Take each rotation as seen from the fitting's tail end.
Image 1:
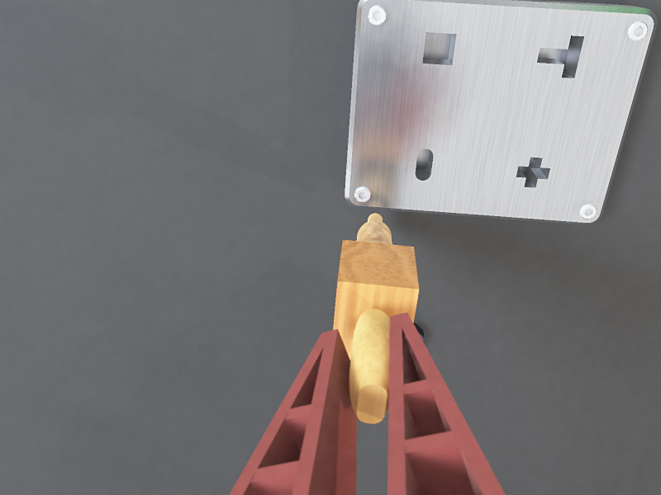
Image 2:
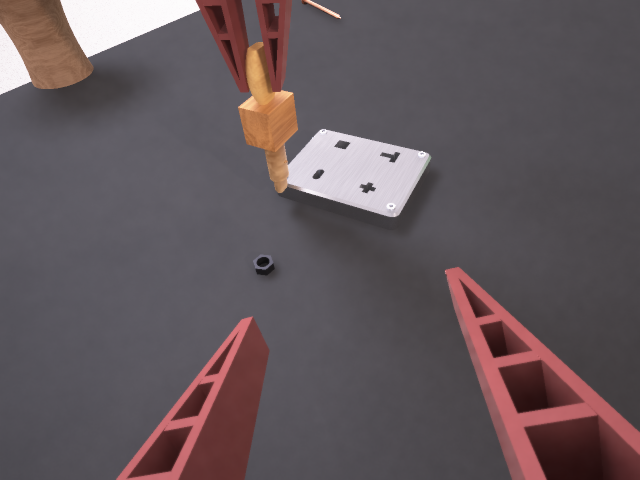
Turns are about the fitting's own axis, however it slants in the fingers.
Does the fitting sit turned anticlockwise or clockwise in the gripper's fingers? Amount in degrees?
Clockwise, 23 degrees
